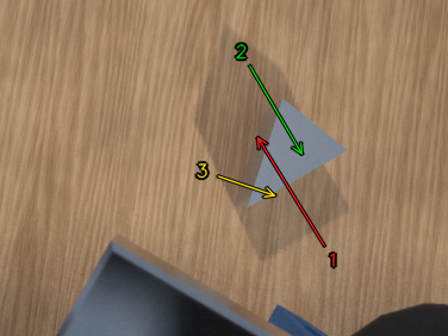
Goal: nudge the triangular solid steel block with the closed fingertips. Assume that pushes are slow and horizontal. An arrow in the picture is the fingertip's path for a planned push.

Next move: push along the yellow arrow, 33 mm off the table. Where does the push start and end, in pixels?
From [218, 176] to [274, 195]

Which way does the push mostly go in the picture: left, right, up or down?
right

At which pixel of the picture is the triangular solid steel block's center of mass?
[281, 155]

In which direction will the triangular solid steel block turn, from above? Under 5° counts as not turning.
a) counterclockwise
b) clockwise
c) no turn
a
